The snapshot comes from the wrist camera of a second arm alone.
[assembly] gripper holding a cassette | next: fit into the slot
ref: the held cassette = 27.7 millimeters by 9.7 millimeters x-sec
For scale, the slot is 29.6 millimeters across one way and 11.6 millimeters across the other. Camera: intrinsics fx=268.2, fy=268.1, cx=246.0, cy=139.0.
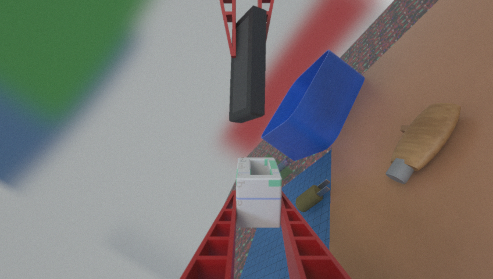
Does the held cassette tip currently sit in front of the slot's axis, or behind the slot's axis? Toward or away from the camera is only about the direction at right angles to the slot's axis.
Behind

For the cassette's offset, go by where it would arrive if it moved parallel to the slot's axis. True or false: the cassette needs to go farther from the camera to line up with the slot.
False

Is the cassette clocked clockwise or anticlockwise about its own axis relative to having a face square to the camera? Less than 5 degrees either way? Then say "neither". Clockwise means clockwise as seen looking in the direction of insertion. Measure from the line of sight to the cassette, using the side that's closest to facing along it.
Anticlockwise

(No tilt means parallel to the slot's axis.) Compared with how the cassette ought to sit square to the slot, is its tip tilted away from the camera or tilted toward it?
Toward it

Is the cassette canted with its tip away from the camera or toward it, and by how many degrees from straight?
Tip toward the camera, 20.4°

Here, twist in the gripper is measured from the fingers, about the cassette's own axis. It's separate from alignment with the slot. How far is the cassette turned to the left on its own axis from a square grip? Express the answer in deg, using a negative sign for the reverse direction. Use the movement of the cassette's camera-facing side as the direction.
-29.6

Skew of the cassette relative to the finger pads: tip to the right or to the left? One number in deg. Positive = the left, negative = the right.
+1.8

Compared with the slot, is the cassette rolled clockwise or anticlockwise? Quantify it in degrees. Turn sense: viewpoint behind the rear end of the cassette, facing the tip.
29.2 degrees anticlockwise

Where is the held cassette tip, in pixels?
(245, 119)

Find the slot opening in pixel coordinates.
(260, 166)

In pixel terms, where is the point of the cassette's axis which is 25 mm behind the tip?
(246, 80)

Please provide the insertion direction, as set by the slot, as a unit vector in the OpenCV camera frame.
[0.00, 0.97, 0.22]

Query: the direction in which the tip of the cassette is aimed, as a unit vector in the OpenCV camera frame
[-0.03, 0.99, -0.13]

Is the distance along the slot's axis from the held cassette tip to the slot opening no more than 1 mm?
No

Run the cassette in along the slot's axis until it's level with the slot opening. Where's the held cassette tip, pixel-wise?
(245, 164)

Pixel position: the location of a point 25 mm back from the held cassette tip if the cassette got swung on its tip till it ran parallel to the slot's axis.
(245, 77)

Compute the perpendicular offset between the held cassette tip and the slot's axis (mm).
9.7
